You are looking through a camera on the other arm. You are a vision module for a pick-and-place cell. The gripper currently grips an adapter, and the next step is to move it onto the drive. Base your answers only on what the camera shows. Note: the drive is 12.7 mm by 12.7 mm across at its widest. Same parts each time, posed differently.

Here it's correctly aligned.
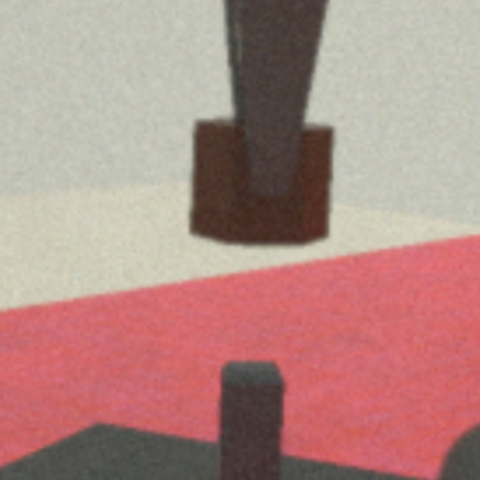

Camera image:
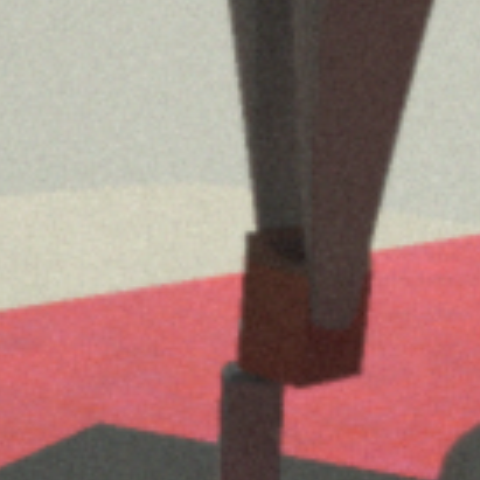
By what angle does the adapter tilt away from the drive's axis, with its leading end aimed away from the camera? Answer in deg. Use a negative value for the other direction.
13

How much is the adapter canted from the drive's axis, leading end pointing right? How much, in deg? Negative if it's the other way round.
-2

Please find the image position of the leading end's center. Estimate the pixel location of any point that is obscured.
(298, 356)

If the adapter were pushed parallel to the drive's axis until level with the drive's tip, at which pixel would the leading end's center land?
(297, 375)

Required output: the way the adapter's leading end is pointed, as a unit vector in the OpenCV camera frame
[-0.11, 0.95, 0.30]

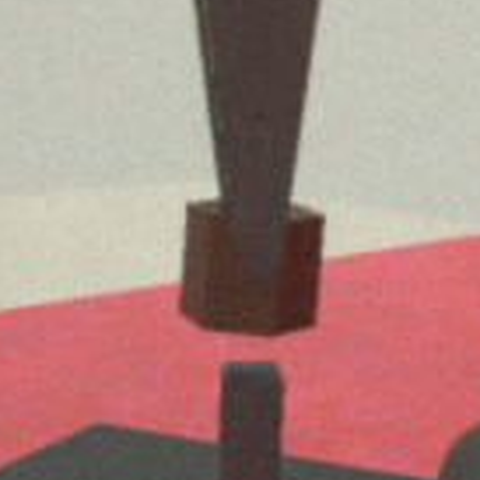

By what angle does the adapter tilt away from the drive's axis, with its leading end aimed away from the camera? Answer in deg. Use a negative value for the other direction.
1

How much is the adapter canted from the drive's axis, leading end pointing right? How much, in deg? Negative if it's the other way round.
-2

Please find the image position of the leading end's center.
(247, 320)

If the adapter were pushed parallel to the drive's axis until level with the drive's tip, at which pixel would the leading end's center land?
(244, 365)

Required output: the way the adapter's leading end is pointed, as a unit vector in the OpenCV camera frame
[-0.09, 0.99, 0.10]

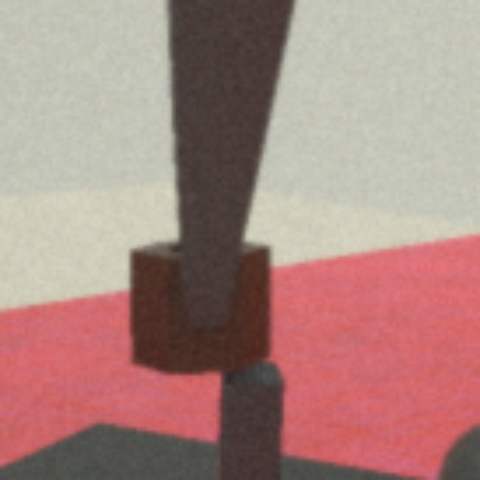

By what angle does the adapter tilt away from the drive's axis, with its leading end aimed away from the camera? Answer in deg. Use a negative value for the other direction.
-2

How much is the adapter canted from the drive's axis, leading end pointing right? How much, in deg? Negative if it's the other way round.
3

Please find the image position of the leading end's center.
(202, 360)

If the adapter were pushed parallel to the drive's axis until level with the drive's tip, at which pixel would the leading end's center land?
(202, 365)

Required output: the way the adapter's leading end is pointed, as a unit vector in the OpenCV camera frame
[0.00, 1.00, 0.06]

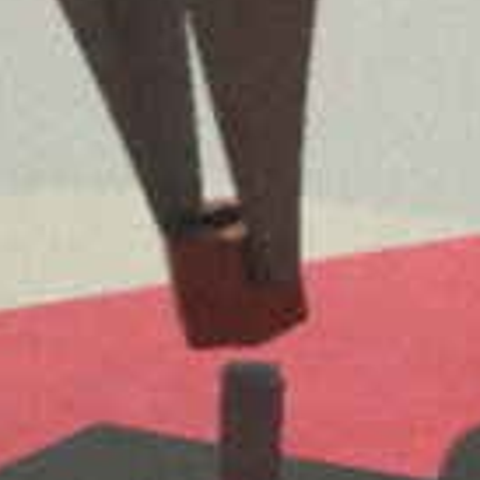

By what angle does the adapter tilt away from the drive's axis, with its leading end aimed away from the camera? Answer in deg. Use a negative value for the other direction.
10

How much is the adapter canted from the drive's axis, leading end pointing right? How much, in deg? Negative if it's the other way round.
12

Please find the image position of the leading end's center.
(243, 323)

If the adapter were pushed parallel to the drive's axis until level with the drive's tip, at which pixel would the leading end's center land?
(241, 364)

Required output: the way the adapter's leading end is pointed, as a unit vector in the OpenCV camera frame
[0.13, 0.95, 0.27]

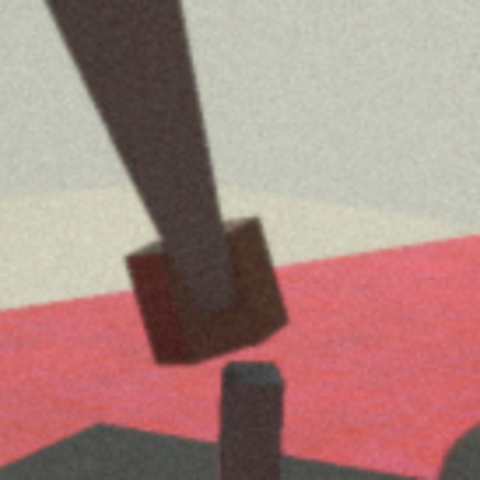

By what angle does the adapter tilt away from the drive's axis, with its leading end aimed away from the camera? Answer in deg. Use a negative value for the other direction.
-2

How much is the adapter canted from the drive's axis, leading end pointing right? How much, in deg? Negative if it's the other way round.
19

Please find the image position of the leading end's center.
(223, 344)

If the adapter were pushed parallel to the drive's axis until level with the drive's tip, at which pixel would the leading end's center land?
(222, 365)

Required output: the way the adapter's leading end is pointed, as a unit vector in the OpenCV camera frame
[0.27, 0.96, 0.08]

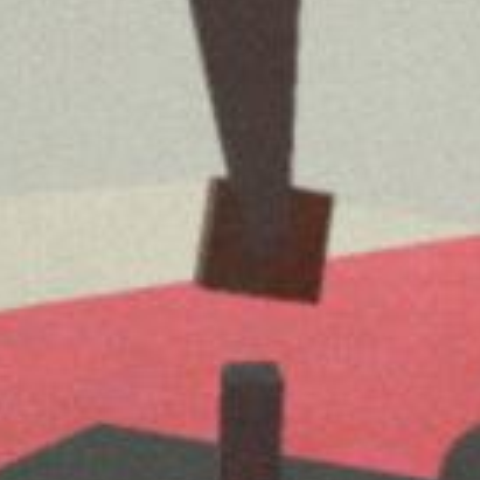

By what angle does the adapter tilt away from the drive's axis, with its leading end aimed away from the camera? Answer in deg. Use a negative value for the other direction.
-10

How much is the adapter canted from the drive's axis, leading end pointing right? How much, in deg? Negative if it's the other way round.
-6

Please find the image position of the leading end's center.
(254, 295)

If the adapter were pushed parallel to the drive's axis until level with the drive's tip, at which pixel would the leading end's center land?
(251, 358)

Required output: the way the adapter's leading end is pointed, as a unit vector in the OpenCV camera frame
[-0.14, 0.99, -0.10]

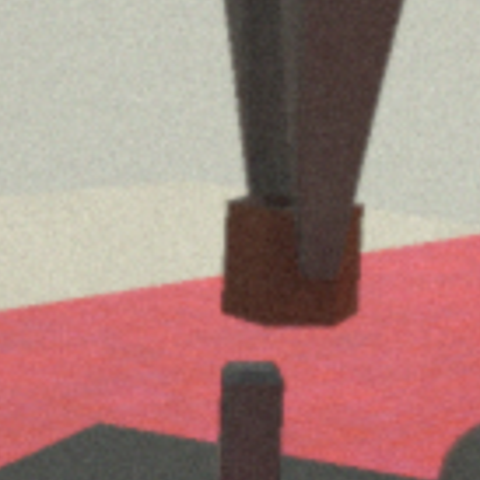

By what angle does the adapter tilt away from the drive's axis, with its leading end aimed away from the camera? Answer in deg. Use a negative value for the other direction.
0

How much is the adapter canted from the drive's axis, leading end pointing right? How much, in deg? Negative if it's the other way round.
0

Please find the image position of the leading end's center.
(290, 314)

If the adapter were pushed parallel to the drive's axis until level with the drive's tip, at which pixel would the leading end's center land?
(287, 366)

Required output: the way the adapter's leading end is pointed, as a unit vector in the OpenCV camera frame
[-0.06, 0.99, 0.08]
